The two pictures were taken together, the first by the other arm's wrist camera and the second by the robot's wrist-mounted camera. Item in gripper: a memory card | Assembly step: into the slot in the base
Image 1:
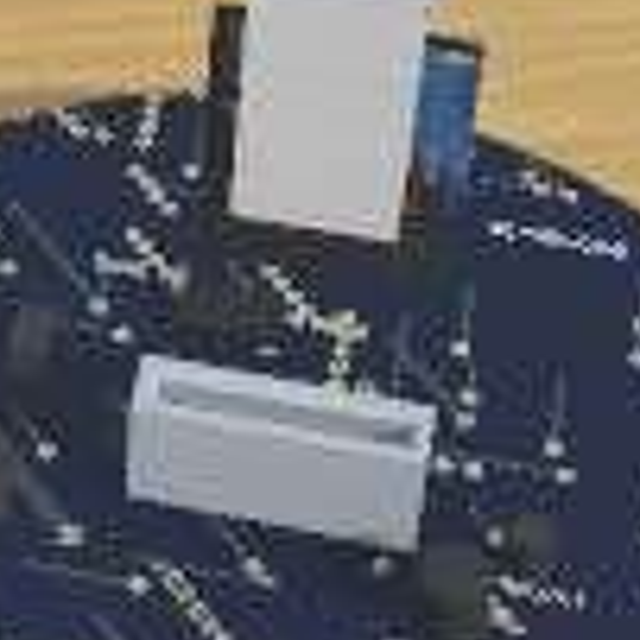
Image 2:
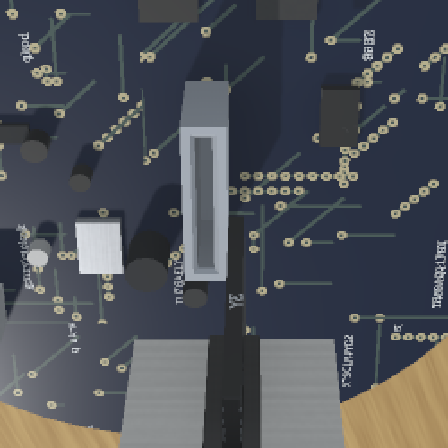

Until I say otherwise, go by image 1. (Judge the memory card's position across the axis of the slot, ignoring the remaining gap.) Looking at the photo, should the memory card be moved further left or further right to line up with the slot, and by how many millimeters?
Further left, 2 mm

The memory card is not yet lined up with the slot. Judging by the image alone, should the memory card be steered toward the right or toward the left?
Toward the left

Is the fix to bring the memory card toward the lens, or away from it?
Toward the lens, 5 mm.
